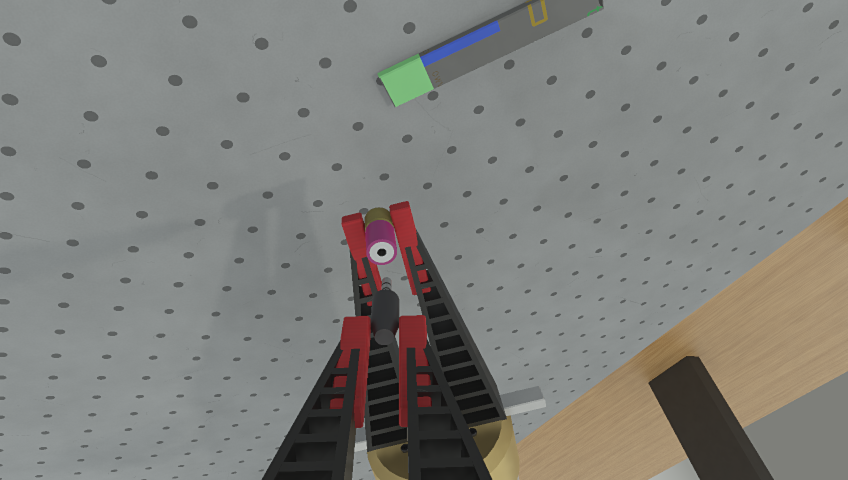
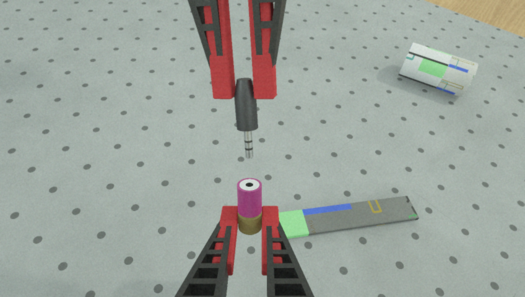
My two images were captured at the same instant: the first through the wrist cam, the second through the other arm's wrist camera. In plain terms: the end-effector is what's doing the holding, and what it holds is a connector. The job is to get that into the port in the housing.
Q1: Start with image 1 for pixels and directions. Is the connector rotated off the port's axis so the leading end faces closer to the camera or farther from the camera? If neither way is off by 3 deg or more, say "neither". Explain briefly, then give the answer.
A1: Leading end at (386,280)
30 mm back along its center line: (384,327)
If it were straight, that would be at (392,335)
The difference has a component of 7.7 px closer to the camera
At about 2.4 px/mm, that's 7.7 / 2.4 = 3.2 mm
Its rear end leans asin(3.2 / 30) = 6° that way, so its leading end points farther from the camera
Final answer: Farther

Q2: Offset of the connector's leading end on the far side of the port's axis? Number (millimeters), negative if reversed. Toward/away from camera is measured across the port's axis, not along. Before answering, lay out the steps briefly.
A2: Image 1: leading end at (386,280), port at (381,252)
Image 2: leading end at (249,157), port at (249,184)
Let g be the gap along the axis, d the offset away from image 1's camera, and s the offset to the right in image 1
s ≈ 0.7 mm
In image 1 it looks 10.4 mm out along the axis: 0.54 g + 0.84 d = 10.4
In image 2 it looks 12.0 mm out along the axis: 0.83 g - 0.55 d - 0.11 s = 12.0
Solving: g = 16.0 mm, d = 2.1 mm
Final answer: 2.1

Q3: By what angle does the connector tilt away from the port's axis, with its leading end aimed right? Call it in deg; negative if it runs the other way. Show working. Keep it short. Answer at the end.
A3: Leading end at (386,280)
30 mm back along its center line: (384,327)
If it were straight, that would be at (392,335)
The difference has a component of 6.9 px left
At about 3.14 px/mm, that's 6.9 / 3.14 = 2.2 mm
Its rear end leans asin(2.2 / 30) = 4° that way, so its leading end points right
Final answer: 4
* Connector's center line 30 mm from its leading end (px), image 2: (244,91)
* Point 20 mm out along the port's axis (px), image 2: (248,147)
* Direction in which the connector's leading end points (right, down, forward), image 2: [0.05, 0.93, 0.37]
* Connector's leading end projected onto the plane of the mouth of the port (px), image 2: (250,187)
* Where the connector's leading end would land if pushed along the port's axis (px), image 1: (384,256)
